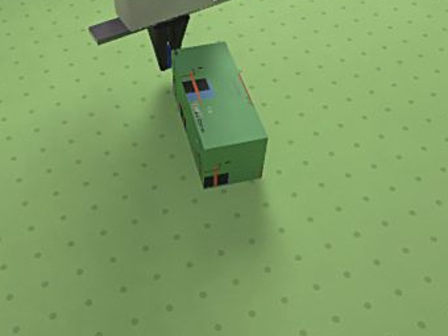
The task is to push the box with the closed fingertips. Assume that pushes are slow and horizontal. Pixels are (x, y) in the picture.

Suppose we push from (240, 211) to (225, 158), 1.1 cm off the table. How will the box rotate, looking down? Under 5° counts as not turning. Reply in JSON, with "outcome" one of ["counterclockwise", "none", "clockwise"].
{"outcome": "none"}
